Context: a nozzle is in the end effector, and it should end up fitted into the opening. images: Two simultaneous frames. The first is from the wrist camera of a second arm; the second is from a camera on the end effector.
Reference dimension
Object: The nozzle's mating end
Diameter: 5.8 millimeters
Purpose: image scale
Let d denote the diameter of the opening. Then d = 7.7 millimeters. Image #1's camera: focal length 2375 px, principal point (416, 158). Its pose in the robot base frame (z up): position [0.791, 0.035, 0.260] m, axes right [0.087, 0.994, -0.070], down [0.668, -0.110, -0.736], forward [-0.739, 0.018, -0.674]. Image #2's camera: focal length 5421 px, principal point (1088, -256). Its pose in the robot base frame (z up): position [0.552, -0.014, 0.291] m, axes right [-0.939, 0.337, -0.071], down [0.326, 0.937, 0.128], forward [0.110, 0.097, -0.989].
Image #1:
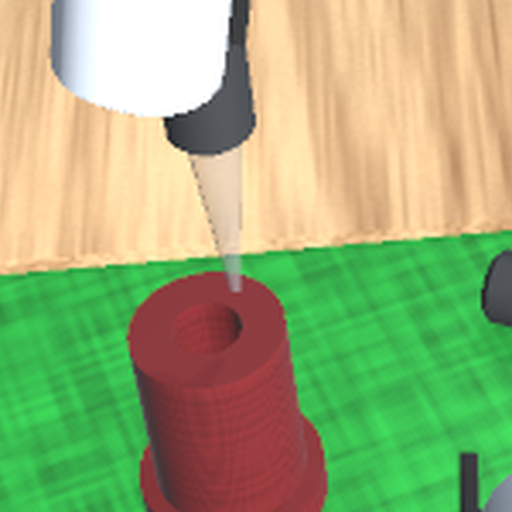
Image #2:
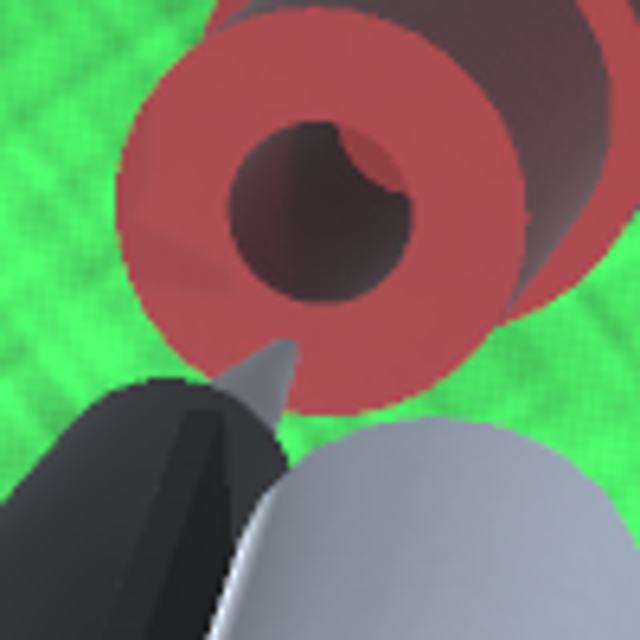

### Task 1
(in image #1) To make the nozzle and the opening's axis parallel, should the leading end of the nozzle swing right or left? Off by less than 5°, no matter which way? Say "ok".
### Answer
ok
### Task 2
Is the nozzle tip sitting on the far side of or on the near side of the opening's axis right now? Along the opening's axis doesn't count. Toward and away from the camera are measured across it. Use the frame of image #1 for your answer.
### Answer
Near side
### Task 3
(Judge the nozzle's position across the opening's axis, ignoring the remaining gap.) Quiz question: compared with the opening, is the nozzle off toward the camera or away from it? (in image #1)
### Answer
Toward it
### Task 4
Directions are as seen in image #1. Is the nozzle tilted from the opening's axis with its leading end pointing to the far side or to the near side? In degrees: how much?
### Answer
Near side, 2°
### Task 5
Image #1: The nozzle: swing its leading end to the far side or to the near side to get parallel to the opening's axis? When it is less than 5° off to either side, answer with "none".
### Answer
none
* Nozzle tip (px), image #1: (235, 288)
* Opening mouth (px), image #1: (206, 328)
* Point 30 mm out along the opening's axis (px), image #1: (167, 118)
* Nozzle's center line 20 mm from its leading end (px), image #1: (213, 142)
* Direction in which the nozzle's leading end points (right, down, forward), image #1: [0.06, 0.76, 0.65]
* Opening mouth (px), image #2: (320, 213)
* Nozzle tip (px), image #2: (284, 352)
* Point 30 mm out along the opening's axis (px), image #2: (142, 393)
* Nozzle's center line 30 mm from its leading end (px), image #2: (125, 561)
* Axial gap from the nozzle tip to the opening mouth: 6.9 mm
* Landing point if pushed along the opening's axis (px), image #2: (321, 311)
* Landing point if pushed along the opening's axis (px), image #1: (243, 334)
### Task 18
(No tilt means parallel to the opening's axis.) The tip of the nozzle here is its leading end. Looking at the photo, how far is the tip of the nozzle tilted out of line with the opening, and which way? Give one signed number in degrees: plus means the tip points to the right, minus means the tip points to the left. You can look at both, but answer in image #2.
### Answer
-2°
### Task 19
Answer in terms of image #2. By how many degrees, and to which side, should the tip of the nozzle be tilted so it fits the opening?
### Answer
2° to the right
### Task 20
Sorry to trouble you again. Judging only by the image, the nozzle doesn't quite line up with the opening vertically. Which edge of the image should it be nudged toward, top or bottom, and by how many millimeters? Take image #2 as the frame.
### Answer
Top, 4.1 mm
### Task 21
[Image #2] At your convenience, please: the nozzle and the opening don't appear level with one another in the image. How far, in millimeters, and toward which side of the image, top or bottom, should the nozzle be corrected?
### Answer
Toward the top, 4.1 mm
